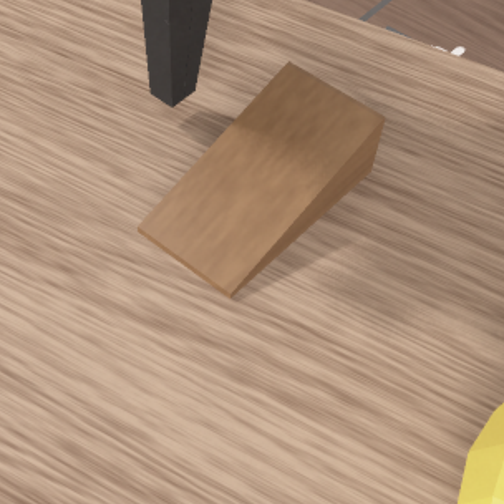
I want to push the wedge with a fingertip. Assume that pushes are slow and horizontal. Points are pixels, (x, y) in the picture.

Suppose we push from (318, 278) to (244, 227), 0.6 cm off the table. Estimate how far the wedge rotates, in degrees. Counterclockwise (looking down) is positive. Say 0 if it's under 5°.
-23
